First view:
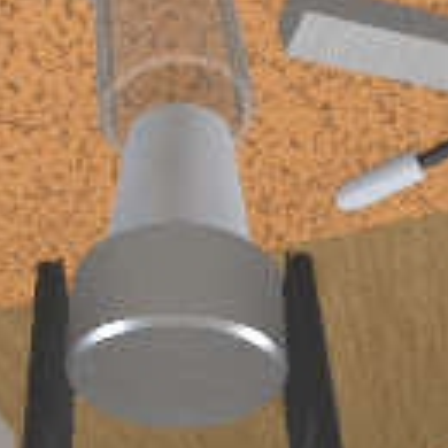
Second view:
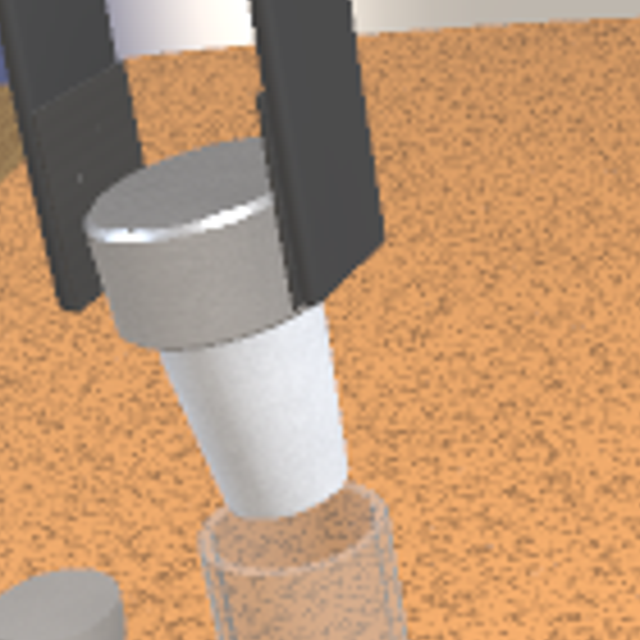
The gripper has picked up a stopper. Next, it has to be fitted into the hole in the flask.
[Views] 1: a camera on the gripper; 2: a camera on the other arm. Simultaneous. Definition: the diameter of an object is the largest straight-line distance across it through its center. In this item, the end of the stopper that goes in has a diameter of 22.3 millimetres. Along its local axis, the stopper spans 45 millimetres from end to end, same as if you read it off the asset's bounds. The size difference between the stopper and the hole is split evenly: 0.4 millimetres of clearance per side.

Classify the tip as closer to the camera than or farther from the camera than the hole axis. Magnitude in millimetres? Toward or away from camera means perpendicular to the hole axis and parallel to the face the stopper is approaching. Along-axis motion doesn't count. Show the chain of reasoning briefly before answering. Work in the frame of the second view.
The second view: tip at (286, 484), hole at (292, 525)
The first view: tip at (179, 140), hole at (177, 116)
Let g be the gap along the axis, d the offset away from the second view's camera, and s the offset to the right in the second view
s ≈ 0.2 mm
In the second view it looks 5.7 mm out along the axis: 0.88 g + 0.47 d = 5.7
In the first view it looks 4.0 mm out along the axis: 0.67 g - 0.67 d - 0.32 s = 4.0
Solving: g = 6.3 mm, d = 0.3 mm
=> Farther, 0.3 mm
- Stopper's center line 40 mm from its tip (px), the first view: (176, 347)
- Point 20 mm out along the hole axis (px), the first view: (186, 201)
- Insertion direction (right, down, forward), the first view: [-0.08, -0.76, 0.65]
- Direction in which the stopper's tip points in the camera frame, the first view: [0.01, -0.80, 0.60]
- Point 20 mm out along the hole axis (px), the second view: (270, 395)
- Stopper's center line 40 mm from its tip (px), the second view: (210, 219)
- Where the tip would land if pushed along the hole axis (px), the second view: (293, 524)
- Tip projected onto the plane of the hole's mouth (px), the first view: (177, 115)
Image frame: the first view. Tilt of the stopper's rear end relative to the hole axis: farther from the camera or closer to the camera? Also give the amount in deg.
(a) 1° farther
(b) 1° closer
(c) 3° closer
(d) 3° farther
d
